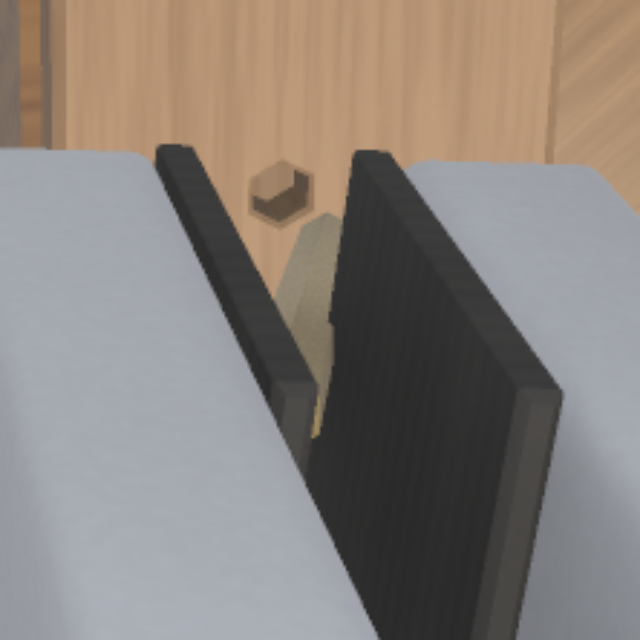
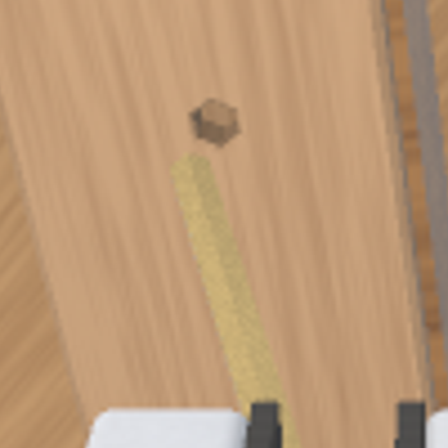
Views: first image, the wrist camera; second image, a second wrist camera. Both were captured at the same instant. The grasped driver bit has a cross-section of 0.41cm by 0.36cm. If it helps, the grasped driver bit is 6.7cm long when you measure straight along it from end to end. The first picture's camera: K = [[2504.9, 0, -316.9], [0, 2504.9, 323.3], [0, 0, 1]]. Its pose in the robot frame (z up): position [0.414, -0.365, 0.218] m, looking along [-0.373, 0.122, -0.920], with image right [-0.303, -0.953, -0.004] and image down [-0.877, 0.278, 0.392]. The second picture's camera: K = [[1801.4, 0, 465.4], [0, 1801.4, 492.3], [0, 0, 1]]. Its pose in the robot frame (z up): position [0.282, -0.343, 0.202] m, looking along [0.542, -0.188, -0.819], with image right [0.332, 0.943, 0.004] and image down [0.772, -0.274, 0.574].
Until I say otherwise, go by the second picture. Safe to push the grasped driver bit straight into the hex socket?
No. Swing the grasped driver bit's rear end 20° to the left and 7° nearer to the camera, pivoting on its tip. Shift the grasped driver bit 1.1 mm to the right. Then push it straight in.

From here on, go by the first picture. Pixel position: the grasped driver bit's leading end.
(327, 240)

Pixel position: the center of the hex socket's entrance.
(281, 194)

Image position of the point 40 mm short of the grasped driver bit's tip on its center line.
(303, 325)

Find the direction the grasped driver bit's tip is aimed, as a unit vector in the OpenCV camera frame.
[0.28, -0.15, 0.95]

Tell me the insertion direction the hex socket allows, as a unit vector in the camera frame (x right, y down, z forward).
[0.00, -0.39, 0.92]

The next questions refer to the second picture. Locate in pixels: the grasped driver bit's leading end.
(190, 169)

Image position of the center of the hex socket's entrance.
(215, 125)

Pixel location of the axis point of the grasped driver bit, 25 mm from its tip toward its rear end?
(248, 355)

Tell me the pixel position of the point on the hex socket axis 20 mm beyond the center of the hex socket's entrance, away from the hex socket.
(189, 221)

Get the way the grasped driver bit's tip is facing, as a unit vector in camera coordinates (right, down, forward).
[-0.28, -0.72, 0.63]

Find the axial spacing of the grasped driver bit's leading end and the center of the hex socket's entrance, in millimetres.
9.5 mm

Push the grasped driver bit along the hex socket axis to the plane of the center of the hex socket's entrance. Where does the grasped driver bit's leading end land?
(202, 126)

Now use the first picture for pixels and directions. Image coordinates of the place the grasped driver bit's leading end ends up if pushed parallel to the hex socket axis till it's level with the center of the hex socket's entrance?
(297, 193)
